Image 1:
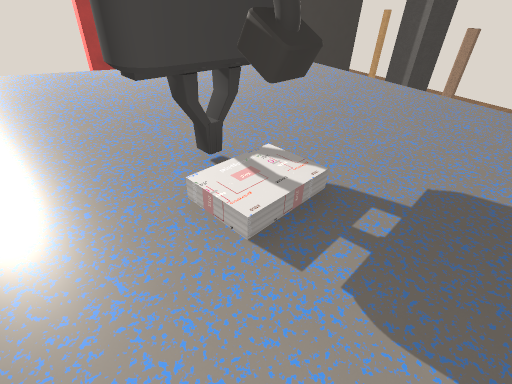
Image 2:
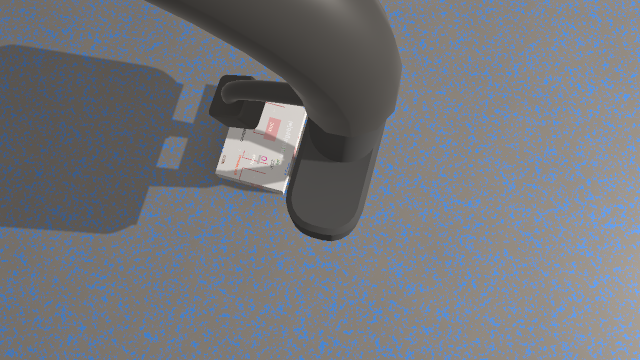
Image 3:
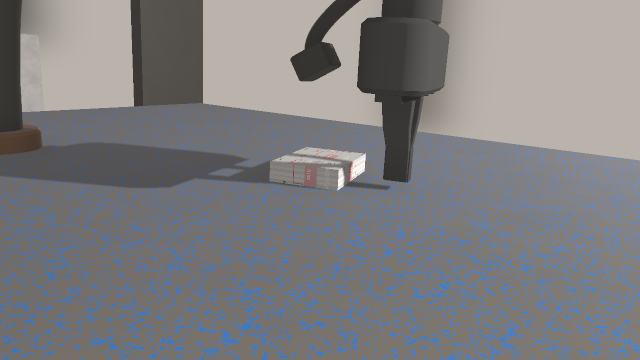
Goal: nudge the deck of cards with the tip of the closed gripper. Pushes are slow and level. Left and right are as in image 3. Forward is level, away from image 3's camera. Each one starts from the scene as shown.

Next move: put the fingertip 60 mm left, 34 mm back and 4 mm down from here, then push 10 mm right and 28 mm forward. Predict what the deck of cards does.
It slides, and turns counterclockwise by about 10° (seen from above).

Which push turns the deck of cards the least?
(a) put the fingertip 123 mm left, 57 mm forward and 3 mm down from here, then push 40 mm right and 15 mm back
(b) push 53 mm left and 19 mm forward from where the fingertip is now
(a)

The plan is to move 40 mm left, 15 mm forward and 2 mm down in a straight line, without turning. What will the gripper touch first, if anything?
The deck of cards

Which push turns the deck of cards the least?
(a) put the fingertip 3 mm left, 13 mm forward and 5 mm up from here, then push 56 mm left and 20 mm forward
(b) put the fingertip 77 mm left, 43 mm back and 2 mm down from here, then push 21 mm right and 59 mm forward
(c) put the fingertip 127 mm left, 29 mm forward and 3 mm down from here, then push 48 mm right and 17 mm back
(a)

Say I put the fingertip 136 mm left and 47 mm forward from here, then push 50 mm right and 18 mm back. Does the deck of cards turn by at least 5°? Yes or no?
Yes

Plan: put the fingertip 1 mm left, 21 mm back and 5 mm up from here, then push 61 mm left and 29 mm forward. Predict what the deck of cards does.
It slides, and turns clockwise by about 20° (seen from above).

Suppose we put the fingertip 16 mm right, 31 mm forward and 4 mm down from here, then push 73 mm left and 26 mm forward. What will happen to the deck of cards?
It slides, and turns counterclockwise by about 30° (seen from above).

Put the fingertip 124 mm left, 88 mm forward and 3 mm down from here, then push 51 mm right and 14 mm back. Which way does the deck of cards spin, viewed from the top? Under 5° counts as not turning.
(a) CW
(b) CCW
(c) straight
a

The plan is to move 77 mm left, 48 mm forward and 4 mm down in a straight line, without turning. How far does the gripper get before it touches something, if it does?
About 34 mm

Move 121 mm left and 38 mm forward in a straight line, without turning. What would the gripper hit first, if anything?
The deck of cards

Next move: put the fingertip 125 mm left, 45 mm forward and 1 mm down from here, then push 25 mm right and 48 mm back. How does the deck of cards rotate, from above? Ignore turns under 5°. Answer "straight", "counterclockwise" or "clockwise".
counterclockwise
